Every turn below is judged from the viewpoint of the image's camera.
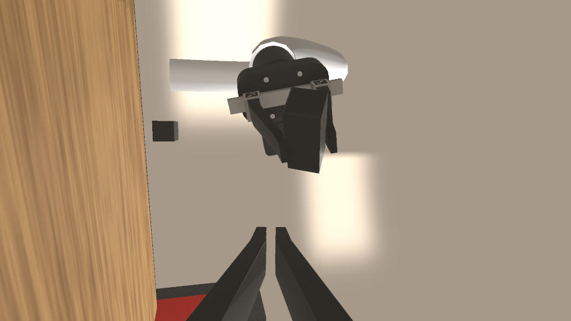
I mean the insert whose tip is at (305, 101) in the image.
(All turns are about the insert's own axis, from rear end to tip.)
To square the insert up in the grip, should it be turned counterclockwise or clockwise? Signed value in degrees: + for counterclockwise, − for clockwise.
25.4
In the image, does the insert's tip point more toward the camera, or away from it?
Toward
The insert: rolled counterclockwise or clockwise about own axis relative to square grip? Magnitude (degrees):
25.4° clockwise
